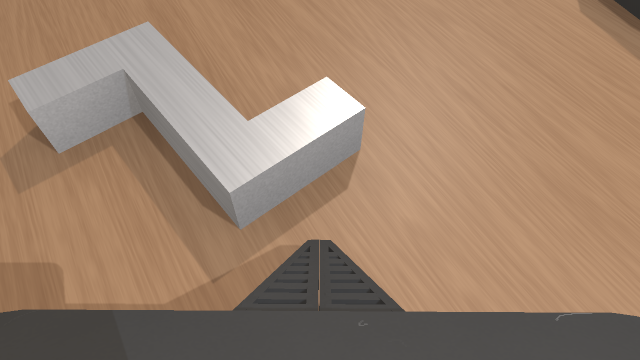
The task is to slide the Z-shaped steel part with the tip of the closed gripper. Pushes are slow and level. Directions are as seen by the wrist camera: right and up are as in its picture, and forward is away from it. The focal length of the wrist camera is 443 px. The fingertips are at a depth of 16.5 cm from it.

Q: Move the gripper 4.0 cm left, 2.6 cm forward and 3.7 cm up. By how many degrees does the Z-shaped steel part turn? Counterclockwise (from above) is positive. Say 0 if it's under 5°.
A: 0

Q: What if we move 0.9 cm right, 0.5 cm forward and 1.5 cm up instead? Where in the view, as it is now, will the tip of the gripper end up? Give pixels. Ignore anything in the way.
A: (341, 209)

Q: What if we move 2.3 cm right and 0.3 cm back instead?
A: (381, 252)

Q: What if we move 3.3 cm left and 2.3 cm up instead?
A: (230, 190)

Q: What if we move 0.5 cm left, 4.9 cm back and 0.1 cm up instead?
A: (300, 277)

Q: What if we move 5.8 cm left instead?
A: (164, 251)

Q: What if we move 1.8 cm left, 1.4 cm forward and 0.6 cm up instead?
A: (273, 230)
